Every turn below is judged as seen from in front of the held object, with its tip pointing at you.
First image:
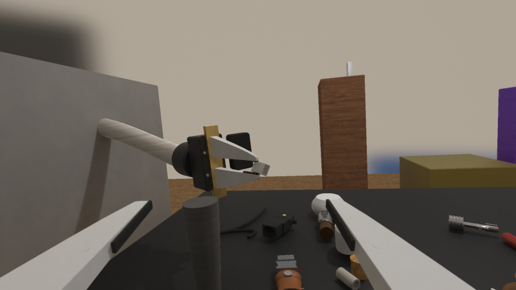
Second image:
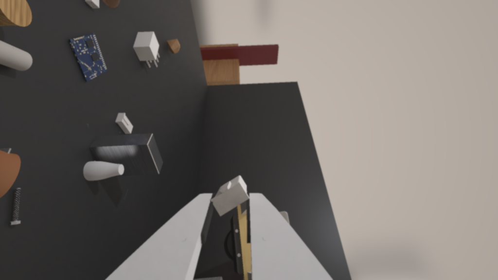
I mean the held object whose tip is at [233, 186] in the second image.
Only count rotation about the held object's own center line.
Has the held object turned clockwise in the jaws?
yes
